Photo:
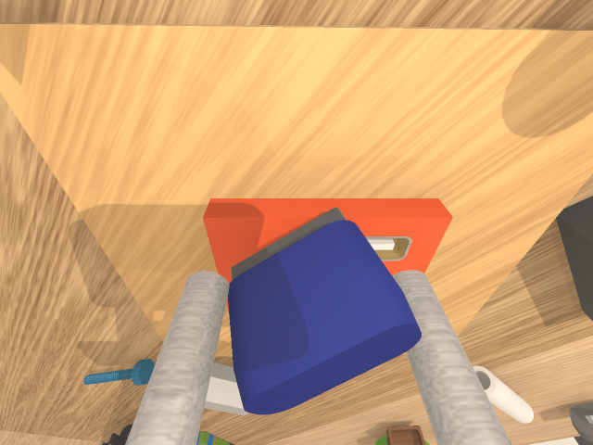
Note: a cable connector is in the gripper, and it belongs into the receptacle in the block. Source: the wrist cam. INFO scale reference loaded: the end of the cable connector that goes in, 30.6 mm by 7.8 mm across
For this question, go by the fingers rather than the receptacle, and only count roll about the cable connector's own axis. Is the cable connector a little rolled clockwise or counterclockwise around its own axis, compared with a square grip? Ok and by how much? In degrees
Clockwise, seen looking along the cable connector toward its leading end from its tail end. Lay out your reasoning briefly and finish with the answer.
Across its leading end, its midline runs from (237, 275) to (342, 215)
Square in the fingers, that would run from (226, 257) to (345, 235)
So it's rolled about 28° counterclockwise
=> 28° counterclockwise
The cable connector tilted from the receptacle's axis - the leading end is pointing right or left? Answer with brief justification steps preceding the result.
Leading end at (288, 246)
20 mm back along its center line: (314, 318)
If it were straight, that would be at (288, 322)
The difference has a component of 25.3 px right
At about 5.23 px/mm, that's 25.3 / 5.23 = 4.8 mm
Its tail end leans asin(4.8 / 20) = 14° that way, so its leading end points left
=> Left
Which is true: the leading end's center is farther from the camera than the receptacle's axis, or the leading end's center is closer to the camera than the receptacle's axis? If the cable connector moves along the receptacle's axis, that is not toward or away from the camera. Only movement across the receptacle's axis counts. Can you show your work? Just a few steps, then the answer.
Leading end at (288, 246), receptacle at (350, 249)
Gap along the axis ≈ 3.7 mm
Pushed straight in, it lands at (288, 236)
Its miss has a component of 20.6 px closer to the camera
Scale that way ≈ 2.67 px/mm
Offset = 20.6 / 2.67 = 7.7 mm
=> Closer
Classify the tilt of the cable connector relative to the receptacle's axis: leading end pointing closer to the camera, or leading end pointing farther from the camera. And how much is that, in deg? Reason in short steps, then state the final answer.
If it were straight, the cable connector would be seen about 45° from end-on
It's seen about 47° from end-on
Its tail end leans 47 - 45 = 2° farther from the camera, so its leading end points closer to the camera
=> 2° closer
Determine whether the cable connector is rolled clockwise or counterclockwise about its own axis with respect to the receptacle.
Counterclockwise
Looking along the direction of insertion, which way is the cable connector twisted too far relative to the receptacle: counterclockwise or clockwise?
counterclockwise
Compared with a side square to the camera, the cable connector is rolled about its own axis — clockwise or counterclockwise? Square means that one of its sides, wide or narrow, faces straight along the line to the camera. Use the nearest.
Counterclockwise
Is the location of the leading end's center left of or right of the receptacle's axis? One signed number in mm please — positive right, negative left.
-15.7
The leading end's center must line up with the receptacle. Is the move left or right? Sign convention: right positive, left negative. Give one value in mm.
+15.7
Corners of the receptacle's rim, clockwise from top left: (293, 238), (410, 238), (402, 259), (293, 259)
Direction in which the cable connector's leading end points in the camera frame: [-0.26, -0.61, 0.75]
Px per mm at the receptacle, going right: 3.7
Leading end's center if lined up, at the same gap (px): (352, 259)
